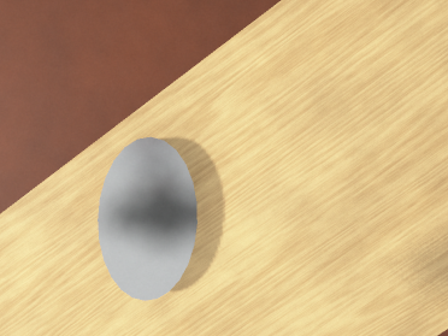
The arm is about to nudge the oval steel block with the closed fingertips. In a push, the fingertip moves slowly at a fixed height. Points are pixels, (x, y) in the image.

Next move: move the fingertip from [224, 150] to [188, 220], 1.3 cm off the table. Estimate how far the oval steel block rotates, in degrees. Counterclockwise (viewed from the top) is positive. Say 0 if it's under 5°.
-14
